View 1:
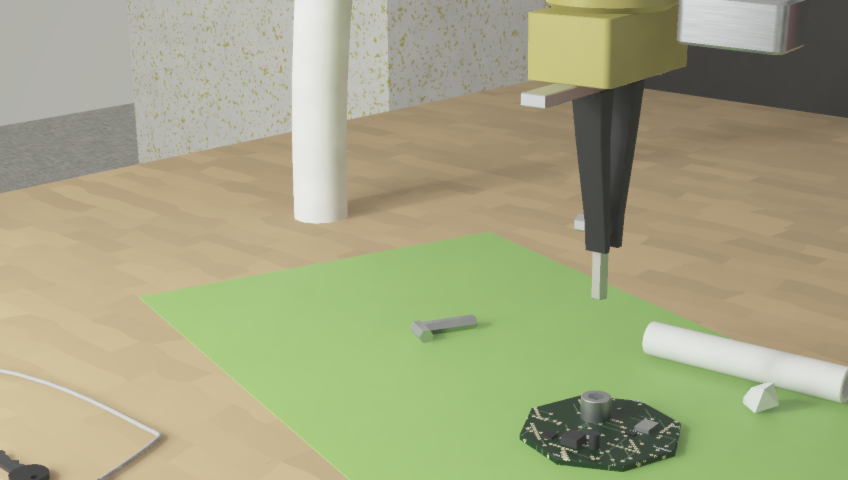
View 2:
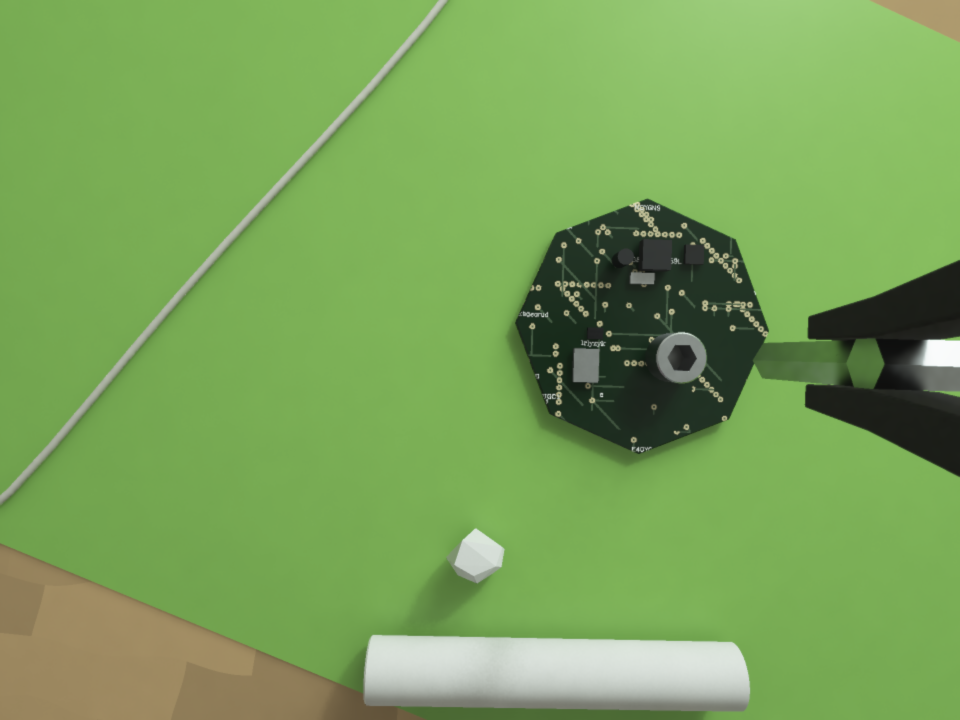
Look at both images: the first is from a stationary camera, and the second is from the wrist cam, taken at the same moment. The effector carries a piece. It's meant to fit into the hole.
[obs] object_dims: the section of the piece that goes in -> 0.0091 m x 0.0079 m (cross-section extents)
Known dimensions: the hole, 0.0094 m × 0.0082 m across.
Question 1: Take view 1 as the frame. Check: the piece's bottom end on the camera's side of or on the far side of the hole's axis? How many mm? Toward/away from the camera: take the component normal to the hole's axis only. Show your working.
View 1: tip at (599, 297), hole at (596, 396)
View 2: tip at (771, 360), hole at (682, 358)
Let g be the gap along the axis, d the offset away from view 1's camera, and s the offset to the right in view 1
s ≈ 0.0 mm
In view 1 it looks 50.0 mm out along the axis: 0.91 g + 0.4 d = 50.0
In view 2 it looks 0.0 mm across the axis (down is positive): 0.87 d + 0.5 s = 0.0
Solving: g = 54.9 mm, d = 0.0 mm
Final answer: 0.0 mm
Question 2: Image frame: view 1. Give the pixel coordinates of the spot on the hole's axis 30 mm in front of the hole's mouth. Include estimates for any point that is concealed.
(597, 342)
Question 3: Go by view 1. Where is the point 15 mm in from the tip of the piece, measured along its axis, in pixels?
(600, 269)
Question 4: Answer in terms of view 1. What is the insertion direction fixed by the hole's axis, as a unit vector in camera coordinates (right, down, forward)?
[0.01, 0.96, 0.30]
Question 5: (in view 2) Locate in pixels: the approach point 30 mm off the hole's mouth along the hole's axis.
(723, 359)
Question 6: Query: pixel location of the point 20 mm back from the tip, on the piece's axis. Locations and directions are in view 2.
(825, 362)
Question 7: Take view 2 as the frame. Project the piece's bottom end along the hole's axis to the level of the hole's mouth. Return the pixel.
(682, 358)
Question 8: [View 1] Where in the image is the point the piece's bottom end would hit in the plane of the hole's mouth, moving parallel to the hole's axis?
(596, 396)
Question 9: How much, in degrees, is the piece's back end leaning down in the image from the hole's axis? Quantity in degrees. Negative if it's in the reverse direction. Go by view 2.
0
